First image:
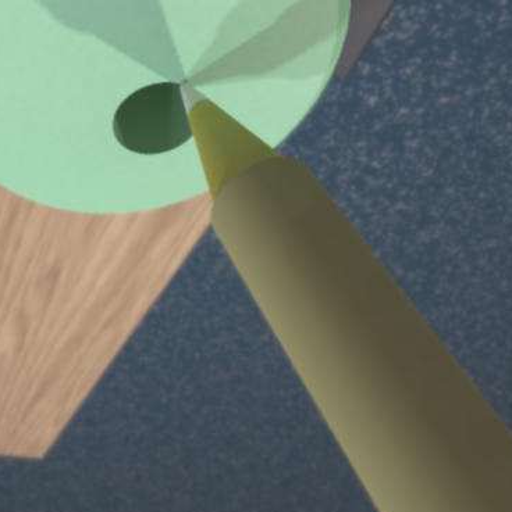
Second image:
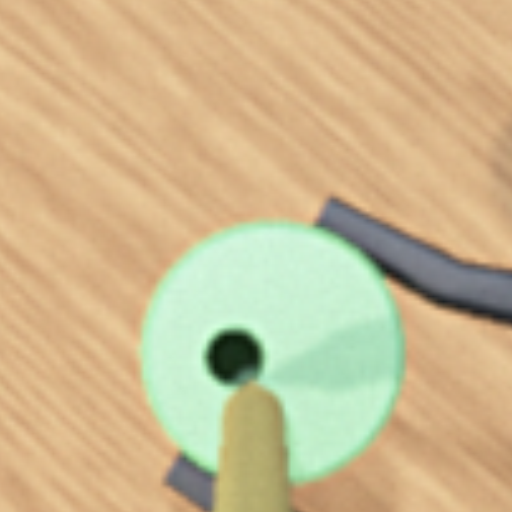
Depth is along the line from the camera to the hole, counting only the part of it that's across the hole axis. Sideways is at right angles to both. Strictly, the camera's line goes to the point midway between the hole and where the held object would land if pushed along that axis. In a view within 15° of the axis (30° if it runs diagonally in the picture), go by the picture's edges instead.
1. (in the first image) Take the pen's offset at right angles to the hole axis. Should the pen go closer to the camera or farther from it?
Farther
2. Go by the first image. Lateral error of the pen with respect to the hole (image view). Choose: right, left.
Right
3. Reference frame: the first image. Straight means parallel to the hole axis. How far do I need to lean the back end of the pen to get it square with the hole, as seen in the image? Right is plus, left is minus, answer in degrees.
-14°
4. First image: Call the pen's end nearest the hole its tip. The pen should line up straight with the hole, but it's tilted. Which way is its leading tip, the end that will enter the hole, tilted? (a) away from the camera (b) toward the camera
a
